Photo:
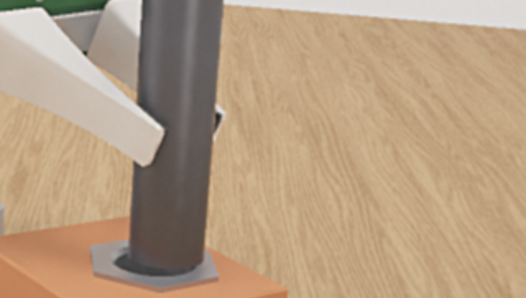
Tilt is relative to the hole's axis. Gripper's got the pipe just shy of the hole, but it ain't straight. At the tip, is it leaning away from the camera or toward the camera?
Toward

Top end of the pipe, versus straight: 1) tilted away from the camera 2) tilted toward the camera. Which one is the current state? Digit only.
1

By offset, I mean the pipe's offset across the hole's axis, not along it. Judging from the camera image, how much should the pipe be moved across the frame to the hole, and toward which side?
4.9 mm toward the left

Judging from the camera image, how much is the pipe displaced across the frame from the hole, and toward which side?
4.9 mm toward the right

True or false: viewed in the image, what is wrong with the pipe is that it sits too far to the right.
True
